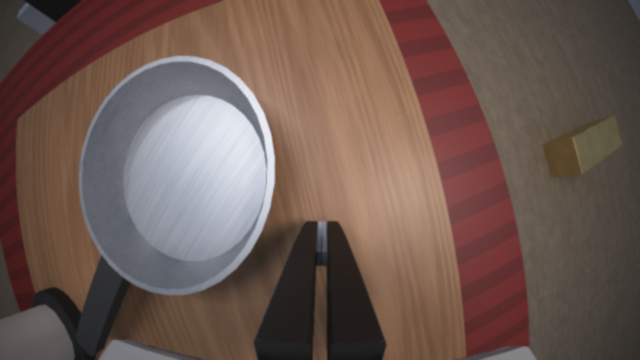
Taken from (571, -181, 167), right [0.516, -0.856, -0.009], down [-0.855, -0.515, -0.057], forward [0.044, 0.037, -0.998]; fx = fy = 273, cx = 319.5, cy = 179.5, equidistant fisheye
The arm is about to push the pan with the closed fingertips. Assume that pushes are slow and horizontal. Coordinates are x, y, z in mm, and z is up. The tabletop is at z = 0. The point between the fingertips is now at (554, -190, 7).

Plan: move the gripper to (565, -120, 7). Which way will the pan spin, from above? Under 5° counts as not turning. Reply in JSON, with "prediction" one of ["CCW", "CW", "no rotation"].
{"prediction": "CCW"}
